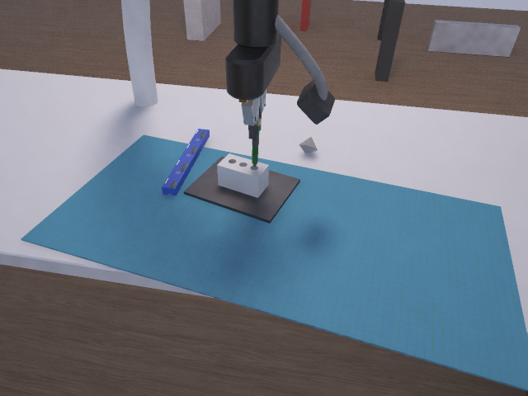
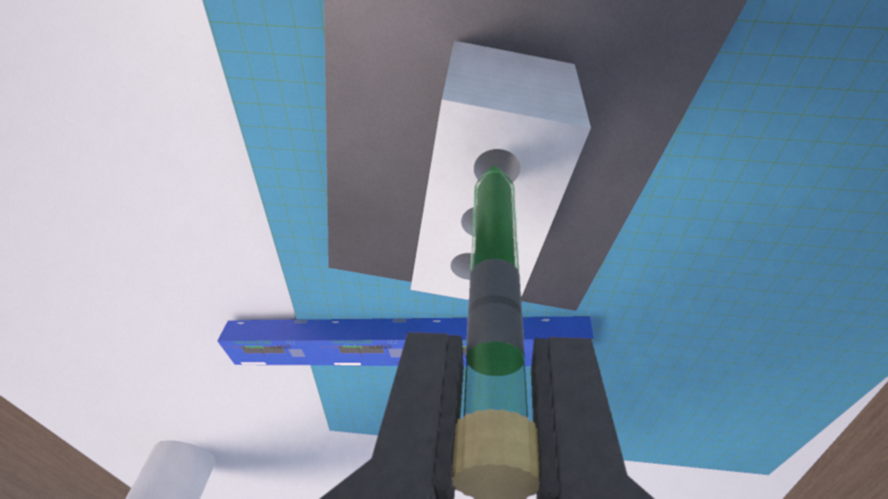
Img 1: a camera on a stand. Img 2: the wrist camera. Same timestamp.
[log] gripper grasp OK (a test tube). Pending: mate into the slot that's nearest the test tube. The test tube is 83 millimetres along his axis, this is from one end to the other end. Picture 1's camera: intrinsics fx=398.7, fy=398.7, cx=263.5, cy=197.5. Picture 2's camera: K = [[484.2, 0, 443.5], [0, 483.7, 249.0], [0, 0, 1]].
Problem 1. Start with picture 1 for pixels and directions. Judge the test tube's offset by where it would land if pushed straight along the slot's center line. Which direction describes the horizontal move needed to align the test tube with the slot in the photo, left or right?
Left
